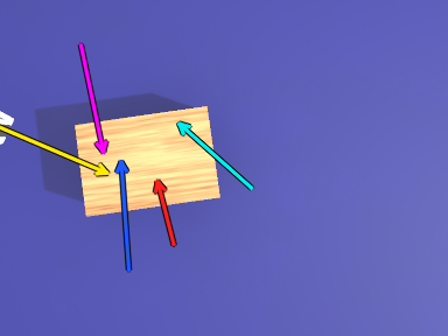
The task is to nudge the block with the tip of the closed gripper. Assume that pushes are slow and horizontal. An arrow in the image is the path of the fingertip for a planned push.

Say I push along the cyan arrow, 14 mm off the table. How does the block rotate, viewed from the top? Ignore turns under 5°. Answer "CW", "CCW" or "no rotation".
CCW
